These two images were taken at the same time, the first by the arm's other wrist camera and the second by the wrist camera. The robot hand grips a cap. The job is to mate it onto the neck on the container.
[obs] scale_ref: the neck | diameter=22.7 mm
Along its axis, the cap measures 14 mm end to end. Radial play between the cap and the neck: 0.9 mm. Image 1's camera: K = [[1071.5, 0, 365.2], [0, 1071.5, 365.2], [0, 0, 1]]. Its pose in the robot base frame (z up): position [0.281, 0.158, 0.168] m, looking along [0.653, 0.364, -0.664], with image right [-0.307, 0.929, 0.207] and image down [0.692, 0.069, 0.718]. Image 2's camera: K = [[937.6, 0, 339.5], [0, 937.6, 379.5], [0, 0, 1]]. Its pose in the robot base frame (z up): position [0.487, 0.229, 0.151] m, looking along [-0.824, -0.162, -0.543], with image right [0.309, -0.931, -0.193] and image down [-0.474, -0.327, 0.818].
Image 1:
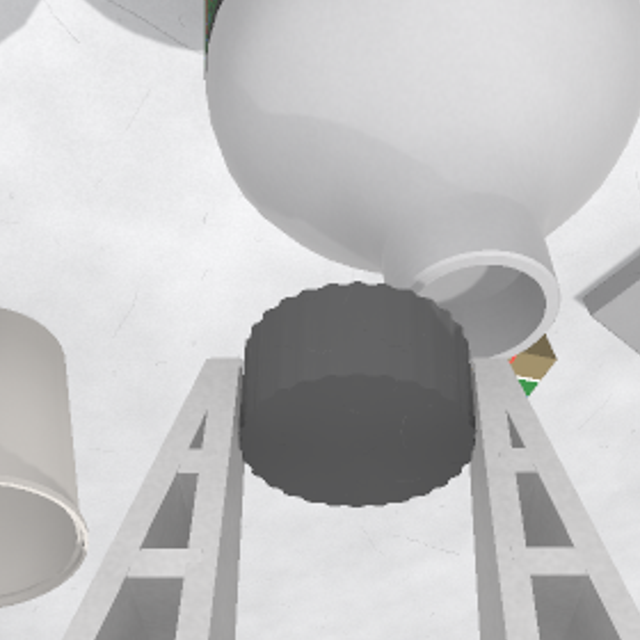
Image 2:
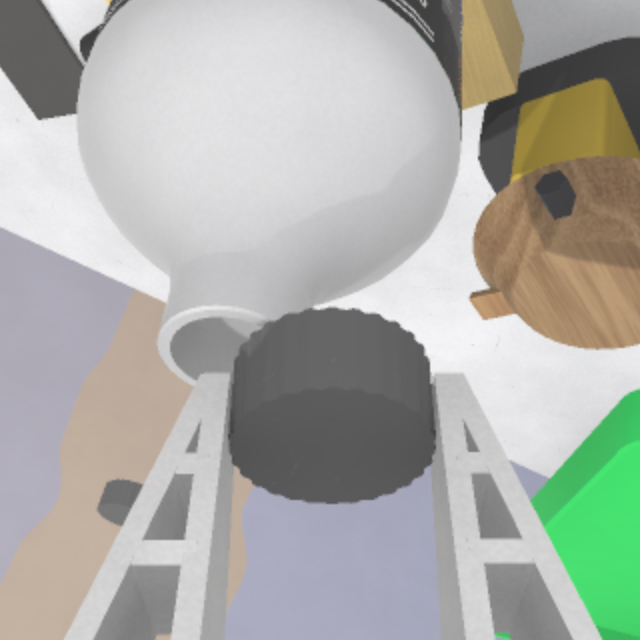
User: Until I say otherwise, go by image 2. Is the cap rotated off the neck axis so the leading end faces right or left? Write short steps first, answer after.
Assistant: Leading end at (332, 373)
10 mm back along its center line: (332, 428)
If it were straight, that would be at (326, 429)
The difference has a component of 5.8 px right
At about 7.0 px/mm, that's 5.8 / 7.0 = 0.8 mm
Its back end leans asin(0.8 / 10) = 5° that way, so its leading end points left
Answer: Left
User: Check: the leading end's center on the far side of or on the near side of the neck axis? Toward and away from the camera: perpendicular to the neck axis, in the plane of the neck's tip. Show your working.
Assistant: Image 2: leading end at (332, 373), neck at (230, 356)
Image 1: leading end at (357, 357), neck at (476, 315)
Let g be the gap along the axis, d the offset away from image 2's camera, and s the offset to the right in image 2
s ≈ 15.6 mm
In image 2 it looks -0.4 mm out along the axis: 0.8 g + 0.6 d - 0.04 s = -0.4
In image 1 it looks 2.1 mm out along the axis: 0.75 g - 0.61 d - 0.23 s = 2.1
Solving: g = 3.8 mm, d = -4.7 mm
Answer: Near side
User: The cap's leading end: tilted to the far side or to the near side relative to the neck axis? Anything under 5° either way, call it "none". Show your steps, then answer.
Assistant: If it were straight, the cap would be seen about 53° from end-on
It's seen about 51° from end-on
Its back end leans 53 - 51 = 2° to the near side, so its leading end points to the far side
Answer: none
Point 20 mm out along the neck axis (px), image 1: (502, 437)
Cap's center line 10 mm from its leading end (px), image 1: (357, 420)
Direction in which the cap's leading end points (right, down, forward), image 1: [-0.01, -0.79, 0.62]
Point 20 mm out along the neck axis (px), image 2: (208, 467)
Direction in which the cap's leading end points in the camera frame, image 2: [-0.01, -0.79, 0.62]
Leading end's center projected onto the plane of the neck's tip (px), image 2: (334, 353)
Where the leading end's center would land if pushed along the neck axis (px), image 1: (354, 335)
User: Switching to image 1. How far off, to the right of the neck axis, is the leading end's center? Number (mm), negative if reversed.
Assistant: -16.3
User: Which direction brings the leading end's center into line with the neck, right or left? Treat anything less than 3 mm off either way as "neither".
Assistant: Right
